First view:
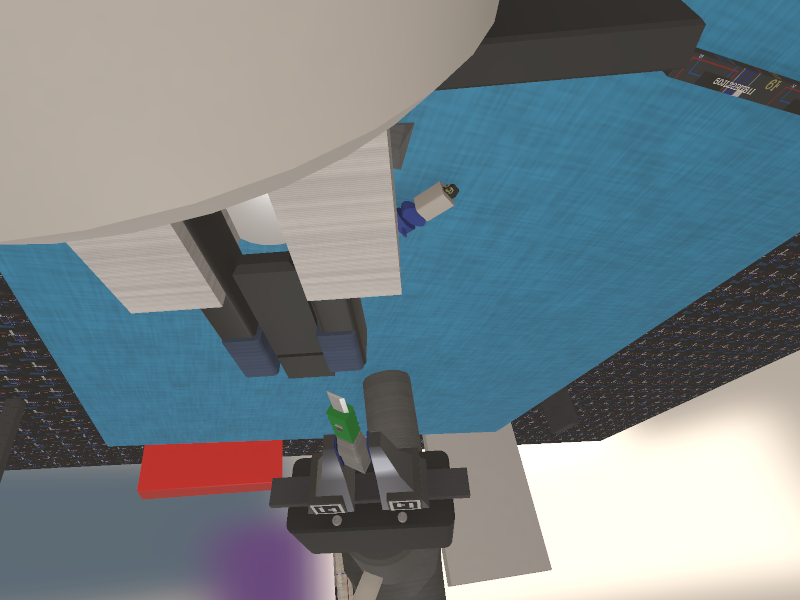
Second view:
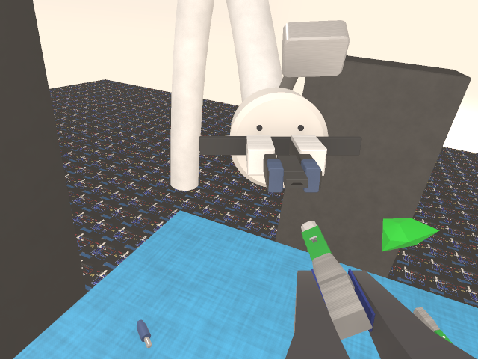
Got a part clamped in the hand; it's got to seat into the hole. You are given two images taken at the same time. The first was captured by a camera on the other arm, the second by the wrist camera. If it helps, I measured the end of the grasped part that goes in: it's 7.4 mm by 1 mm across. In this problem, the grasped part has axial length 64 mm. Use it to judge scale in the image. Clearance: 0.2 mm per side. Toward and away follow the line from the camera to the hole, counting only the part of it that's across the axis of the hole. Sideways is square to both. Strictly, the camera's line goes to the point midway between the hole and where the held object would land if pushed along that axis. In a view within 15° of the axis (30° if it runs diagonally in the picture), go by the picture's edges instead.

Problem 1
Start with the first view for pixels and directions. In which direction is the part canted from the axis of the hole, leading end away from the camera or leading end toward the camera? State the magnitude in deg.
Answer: 2.1 degrees away
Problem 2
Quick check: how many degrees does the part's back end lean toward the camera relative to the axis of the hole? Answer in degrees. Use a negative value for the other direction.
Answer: 2.1
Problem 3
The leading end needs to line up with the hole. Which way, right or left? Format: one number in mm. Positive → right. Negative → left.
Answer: -3
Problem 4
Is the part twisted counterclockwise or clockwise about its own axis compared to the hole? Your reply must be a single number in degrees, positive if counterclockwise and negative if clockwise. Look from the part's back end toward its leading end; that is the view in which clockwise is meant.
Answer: 27.0
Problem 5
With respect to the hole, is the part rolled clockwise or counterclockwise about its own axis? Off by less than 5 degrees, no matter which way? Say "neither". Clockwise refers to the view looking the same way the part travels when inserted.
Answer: counterclockwise
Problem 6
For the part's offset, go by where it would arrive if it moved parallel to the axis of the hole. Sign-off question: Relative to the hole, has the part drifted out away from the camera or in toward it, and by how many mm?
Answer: Out away from the camera, 6 mm
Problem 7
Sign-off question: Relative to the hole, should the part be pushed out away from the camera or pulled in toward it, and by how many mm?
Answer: In toward the camera, 6 mm
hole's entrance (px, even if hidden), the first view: (313, 368)
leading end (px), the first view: (334, 395)
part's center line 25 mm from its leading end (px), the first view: (345, 425)
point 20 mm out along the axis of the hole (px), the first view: (326, 398)
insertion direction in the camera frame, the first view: [-0.07, -0.61, -0.79]
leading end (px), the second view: (307, 223)
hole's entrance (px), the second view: (296, 184)
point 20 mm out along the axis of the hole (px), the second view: (303, 199)
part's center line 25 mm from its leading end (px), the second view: (319, 251)
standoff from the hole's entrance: 32 mm
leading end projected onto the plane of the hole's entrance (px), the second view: (296, 195)
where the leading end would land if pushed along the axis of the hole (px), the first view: (315, 348)
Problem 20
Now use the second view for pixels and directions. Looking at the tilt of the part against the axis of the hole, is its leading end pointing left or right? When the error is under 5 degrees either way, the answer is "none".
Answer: none
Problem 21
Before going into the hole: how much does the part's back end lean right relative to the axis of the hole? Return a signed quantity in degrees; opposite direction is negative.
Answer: 1.1
